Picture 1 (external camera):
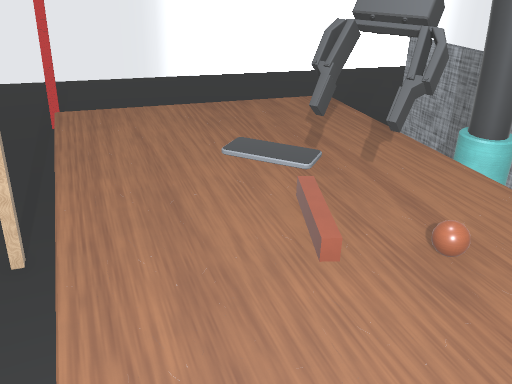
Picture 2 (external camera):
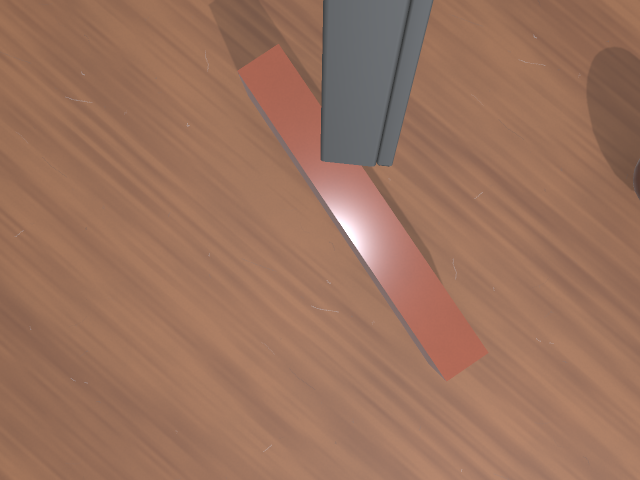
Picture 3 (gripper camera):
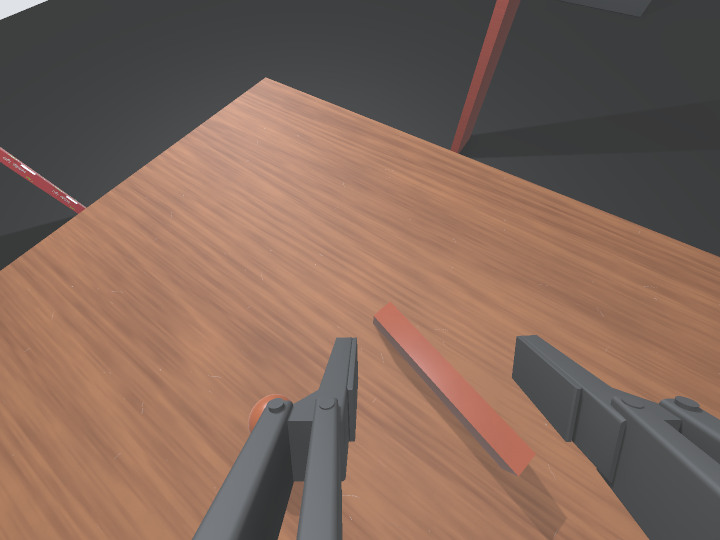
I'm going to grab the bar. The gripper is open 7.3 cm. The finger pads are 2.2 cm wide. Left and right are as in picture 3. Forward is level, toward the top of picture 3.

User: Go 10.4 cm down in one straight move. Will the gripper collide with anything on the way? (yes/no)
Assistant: yes
